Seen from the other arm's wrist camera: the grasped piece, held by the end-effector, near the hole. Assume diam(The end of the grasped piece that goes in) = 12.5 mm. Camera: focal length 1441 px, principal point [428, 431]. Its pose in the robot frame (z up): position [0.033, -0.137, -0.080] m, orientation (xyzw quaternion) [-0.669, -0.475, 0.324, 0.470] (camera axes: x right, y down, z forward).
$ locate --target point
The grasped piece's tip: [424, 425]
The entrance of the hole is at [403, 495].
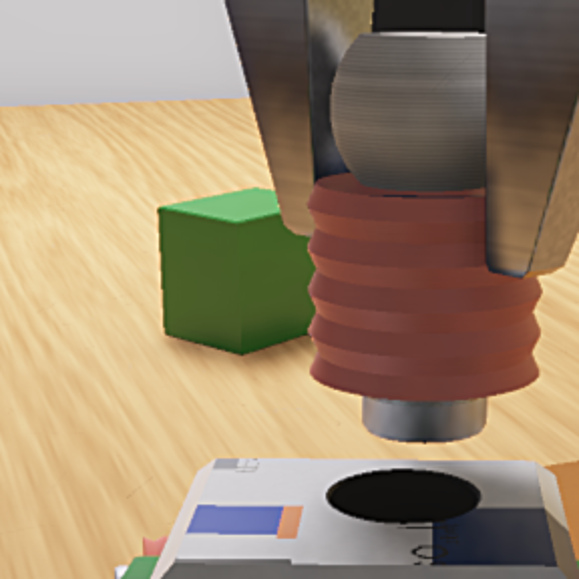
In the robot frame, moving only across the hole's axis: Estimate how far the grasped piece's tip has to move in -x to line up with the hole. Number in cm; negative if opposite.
-0.68
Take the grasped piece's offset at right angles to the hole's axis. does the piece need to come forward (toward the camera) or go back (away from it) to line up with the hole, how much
forward, 7.9 mm
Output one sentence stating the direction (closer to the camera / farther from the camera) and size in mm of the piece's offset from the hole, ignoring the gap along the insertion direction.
The piece is 7.9 mm farther from the camera.
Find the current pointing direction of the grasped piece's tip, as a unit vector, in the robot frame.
[0.06, -0.02, -1.00]
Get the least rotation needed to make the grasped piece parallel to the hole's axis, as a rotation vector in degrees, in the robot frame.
[0, 1, 0]
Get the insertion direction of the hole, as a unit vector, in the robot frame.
[0.04, -0.01, -1.00]
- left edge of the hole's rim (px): [329, 494]
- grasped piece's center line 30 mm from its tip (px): [426, 118]
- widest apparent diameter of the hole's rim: 148 px
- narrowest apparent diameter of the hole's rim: 53 px
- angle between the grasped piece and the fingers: 2°
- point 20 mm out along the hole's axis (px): [404, 289]
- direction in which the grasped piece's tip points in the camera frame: [-0.01, 0.96, 0.29]
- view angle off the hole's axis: 69°
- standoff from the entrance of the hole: 0.44 cm
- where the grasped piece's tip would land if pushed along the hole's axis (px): [423, 467]
